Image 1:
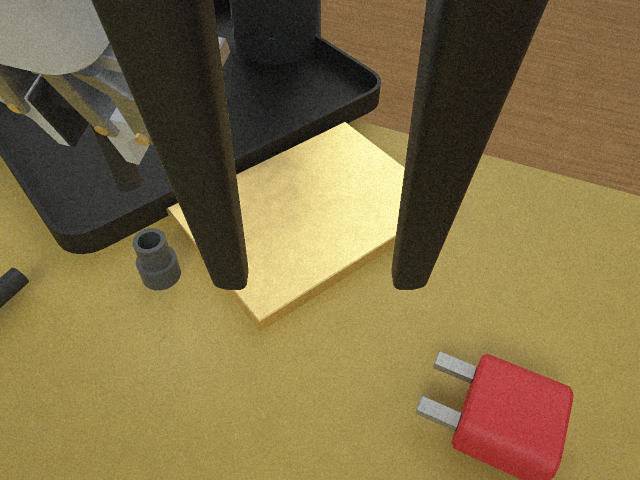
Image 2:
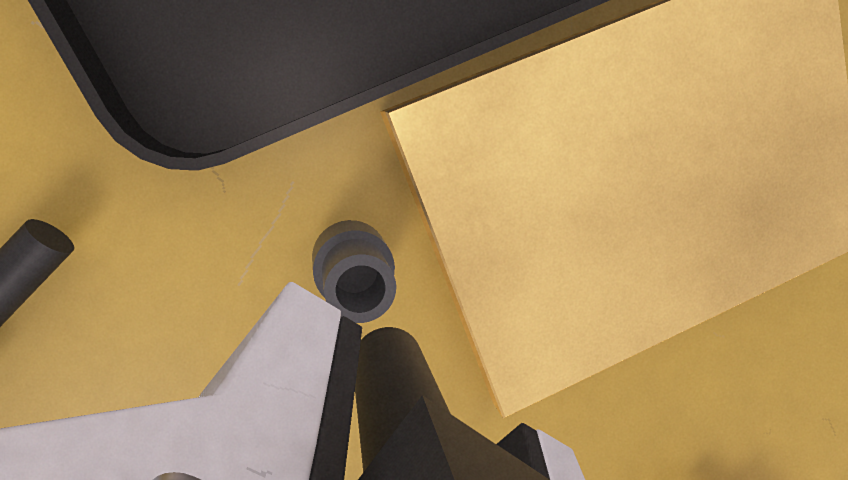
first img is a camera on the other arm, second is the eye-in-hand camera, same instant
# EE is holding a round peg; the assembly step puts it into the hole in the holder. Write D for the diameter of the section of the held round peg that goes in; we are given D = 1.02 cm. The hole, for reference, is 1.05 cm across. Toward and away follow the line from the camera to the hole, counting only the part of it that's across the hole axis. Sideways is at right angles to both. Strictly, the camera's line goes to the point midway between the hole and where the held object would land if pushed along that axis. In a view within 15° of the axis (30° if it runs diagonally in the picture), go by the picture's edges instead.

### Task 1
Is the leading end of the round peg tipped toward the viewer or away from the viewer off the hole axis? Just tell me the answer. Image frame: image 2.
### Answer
Away

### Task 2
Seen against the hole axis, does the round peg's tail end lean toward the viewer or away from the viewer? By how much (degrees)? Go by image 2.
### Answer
Toward, 5°

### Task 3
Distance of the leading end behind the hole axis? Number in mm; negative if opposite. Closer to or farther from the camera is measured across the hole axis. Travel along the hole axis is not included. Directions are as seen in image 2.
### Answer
-0.7

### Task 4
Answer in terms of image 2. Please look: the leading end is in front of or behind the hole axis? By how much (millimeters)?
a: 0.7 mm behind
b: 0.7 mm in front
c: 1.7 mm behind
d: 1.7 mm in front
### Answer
b

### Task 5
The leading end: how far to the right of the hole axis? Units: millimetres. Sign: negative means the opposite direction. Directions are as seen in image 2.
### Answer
0.5
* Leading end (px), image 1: (129, 183)
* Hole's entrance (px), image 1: (149, 240)
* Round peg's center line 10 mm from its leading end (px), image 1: (121, 164)
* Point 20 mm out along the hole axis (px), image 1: (138, 210)
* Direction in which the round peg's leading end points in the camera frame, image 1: [0.06, 0.70, 0.72]
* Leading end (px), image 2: (387, 360)
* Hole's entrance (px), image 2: (360, 289)
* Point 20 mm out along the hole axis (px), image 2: (372, 325)
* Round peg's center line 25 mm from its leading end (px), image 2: (413, 453)
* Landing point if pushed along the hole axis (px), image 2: (362, 285)
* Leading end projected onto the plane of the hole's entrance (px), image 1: (149, 239)

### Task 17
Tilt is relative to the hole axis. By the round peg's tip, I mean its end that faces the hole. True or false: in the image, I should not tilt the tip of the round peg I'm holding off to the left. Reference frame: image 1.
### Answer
False

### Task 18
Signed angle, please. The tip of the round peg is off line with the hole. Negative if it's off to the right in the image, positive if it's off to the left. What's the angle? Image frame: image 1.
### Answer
-2°
